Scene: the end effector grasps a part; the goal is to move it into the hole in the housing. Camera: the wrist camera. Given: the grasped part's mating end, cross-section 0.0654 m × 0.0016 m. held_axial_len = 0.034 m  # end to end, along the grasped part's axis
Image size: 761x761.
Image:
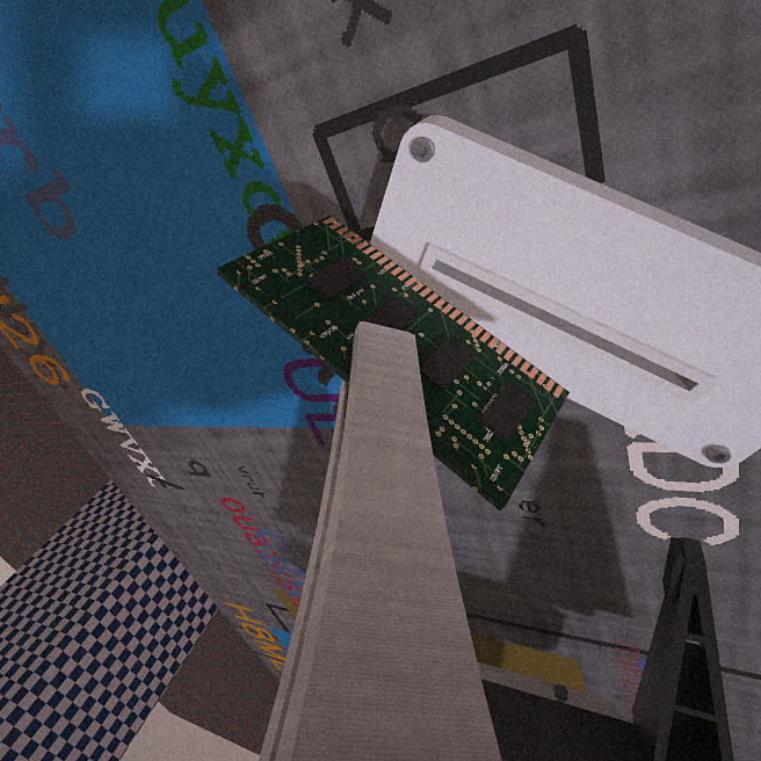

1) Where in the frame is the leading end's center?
(441, 299)

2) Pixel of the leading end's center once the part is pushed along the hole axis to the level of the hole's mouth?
(459, 268)

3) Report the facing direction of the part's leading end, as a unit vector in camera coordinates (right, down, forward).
[0.58, -0.48, 0.66]

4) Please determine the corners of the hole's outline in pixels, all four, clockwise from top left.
(435, 259), (698, 383), (689, 391), (431, 268)

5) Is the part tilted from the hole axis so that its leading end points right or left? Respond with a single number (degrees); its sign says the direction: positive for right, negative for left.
13

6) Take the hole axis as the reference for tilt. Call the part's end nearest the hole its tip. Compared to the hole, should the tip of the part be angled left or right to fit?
Left.

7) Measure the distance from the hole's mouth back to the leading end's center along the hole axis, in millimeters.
15.5

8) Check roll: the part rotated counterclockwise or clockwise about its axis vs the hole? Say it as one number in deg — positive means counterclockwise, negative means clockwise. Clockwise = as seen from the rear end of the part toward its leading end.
-4

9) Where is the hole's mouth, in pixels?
(558, 323)

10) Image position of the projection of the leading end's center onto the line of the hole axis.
(551, 361)

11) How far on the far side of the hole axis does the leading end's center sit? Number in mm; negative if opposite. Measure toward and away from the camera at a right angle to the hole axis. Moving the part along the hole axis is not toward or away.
-5.9

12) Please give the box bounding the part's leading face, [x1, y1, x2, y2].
[333, 217, 565, 392]

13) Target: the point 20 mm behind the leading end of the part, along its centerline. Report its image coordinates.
(390, 343)

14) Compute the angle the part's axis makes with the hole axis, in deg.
13
